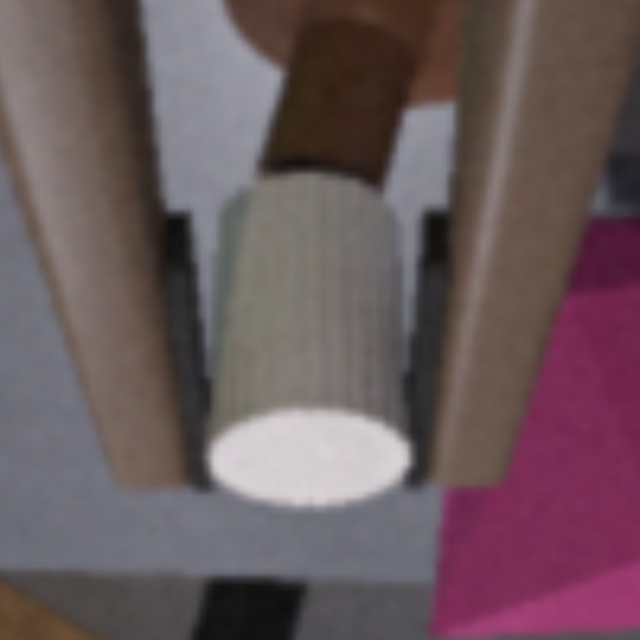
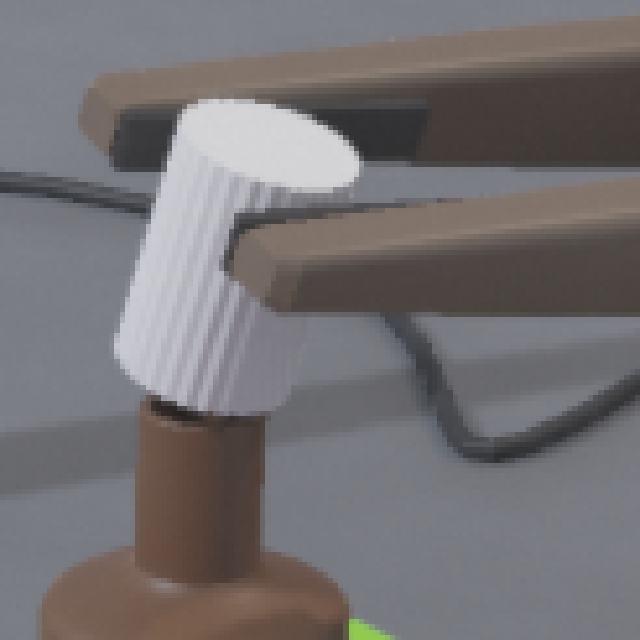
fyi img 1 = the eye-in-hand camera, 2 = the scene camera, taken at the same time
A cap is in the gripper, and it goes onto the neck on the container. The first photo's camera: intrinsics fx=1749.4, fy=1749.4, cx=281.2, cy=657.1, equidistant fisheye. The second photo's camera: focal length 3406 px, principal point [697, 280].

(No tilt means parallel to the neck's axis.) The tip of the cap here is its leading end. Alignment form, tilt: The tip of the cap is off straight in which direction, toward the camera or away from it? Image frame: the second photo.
The tip is off straight by 9° away from the camera.
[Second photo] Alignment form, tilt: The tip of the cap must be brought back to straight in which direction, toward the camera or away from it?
The tip must be brought back 9° toward the camera.
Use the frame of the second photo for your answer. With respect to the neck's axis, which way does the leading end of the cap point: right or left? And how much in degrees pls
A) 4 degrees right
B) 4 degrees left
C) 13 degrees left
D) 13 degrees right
C
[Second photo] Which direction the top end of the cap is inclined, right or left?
It is inclined to the right.
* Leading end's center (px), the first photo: [306, 228]
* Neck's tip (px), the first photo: [316, 192]
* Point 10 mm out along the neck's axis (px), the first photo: [289, 289]
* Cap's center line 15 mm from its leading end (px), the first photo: [308, 375]
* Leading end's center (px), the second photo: [203, 366]
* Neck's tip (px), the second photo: [202, 405]
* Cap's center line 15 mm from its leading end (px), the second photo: [247, 222]
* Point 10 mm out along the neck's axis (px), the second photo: [206, 301]
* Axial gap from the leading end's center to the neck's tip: 3.8 mm
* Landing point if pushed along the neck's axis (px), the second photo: [202, 405]
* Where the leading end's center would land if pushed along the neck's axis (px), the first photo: [316, 192]
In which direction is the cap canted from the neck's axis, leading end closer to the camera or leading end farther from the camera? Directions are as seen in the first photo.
Farther
